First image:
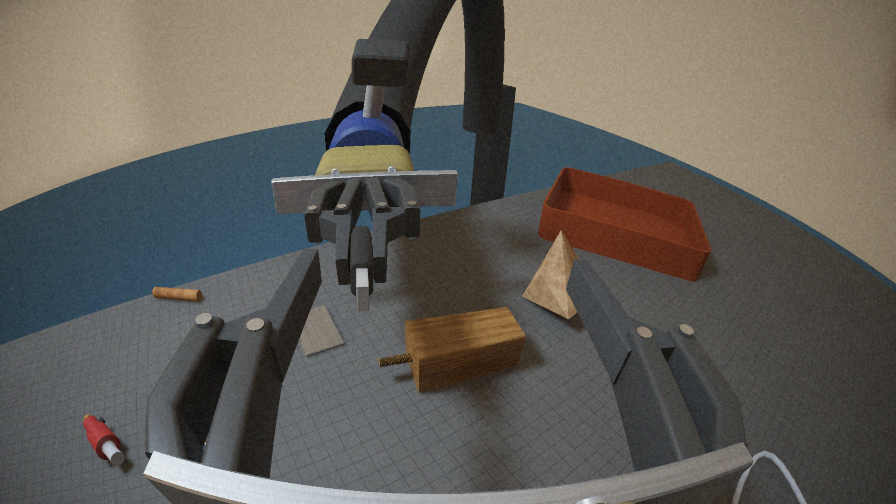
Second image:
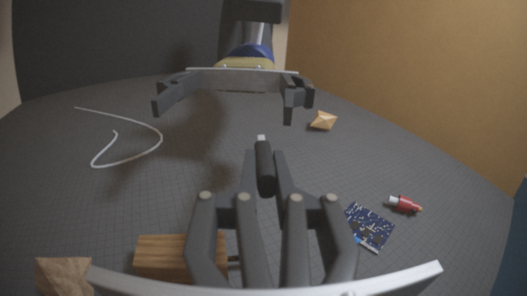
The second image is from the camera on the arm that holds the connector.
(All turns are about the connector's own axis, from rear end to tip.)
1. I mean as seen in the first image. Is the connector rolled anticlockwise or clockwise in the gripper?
clockwise
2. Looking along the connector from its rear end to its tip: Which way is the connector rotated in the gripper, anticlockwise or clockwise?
anticlockwise
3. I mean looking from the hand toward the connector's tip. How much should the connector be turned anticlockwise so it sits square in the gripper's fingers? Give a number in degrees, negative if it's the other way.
-4
